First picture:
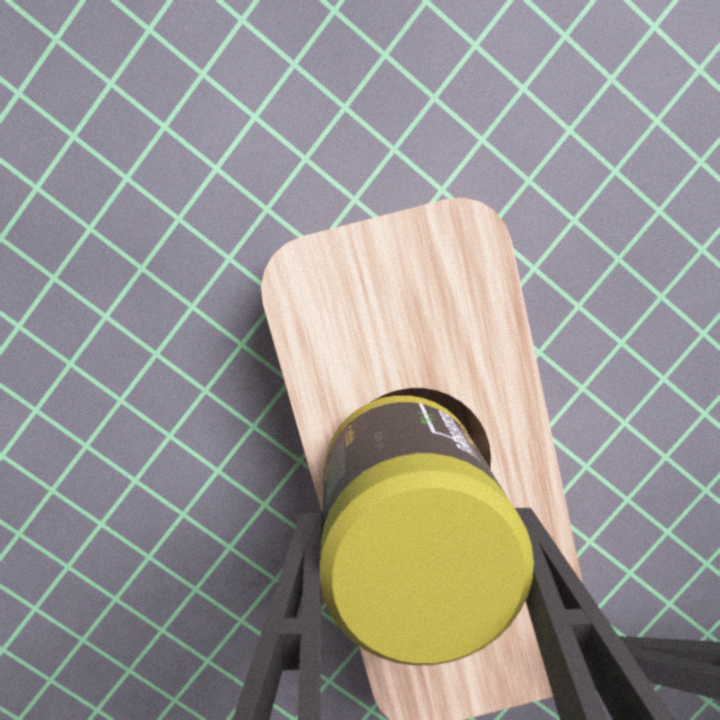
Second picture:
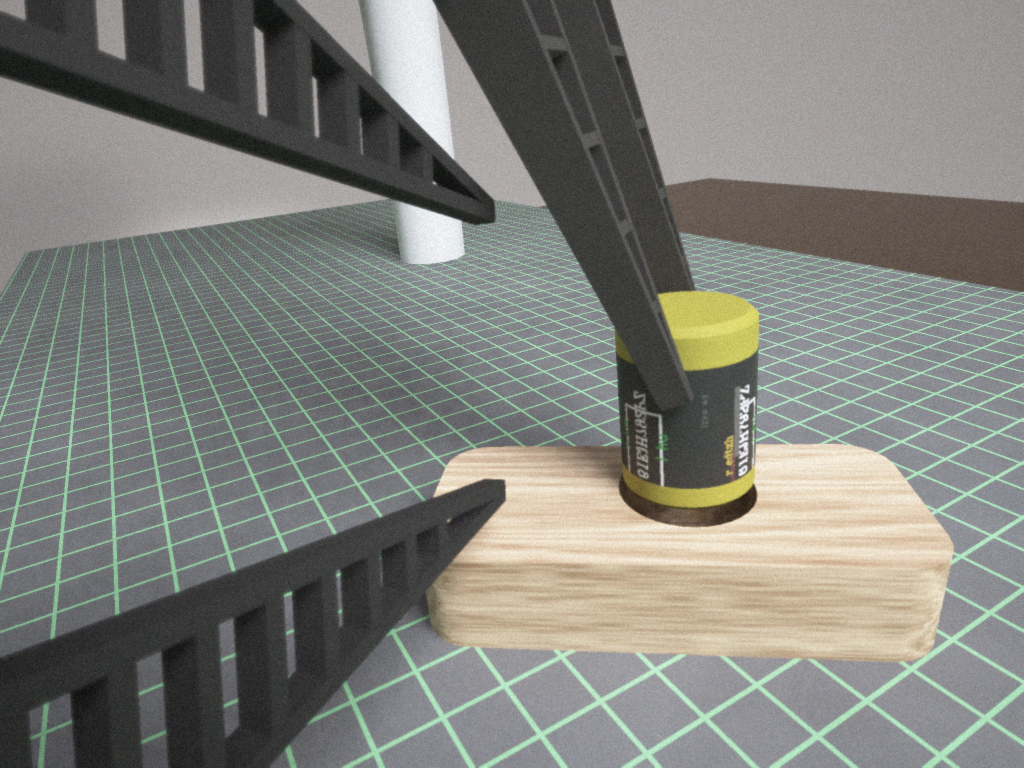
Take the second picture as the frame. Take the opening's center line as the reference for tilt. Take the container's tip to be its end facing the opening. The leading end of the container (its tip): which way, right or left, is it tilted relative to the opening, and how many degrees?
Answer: Right, 2°
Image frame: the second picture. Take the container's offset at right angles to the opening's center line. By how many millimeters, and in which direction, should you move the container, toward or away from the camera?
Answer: 3.7 mm toward the camera
